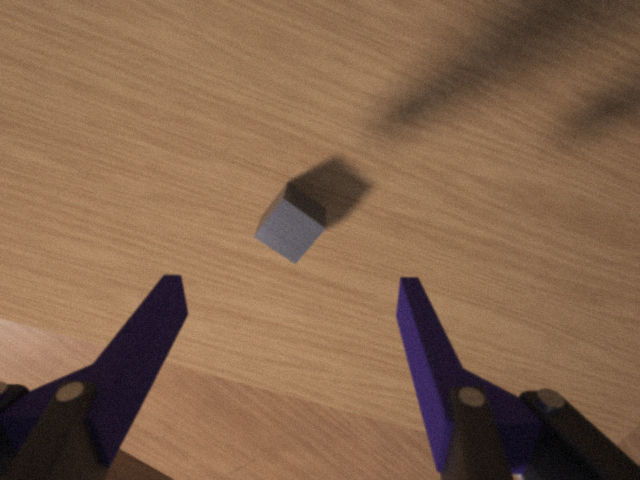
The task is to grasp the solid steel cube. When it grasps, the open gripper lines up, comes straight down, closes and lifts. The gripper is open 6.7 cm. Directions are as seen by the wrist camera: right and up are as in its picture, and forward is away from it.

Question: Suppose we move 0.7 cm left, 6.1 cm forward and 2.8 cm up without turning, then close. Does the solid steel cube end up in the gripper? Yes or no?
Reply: Yes
